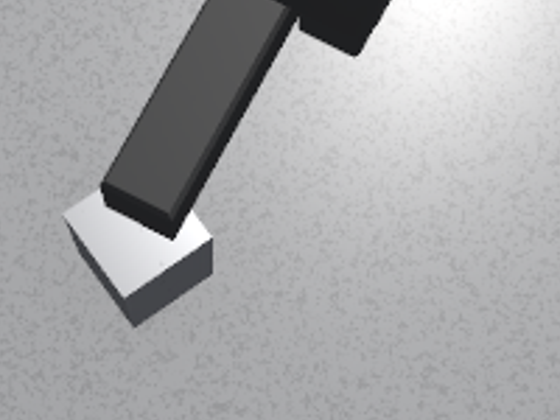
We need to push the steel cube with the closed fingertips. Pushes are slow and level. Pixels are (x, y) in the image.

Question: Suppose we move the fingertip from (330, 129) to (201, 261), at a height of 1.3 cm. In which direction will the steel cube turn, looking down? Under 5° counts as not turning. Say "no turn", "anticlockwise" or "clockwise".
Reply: clockwise
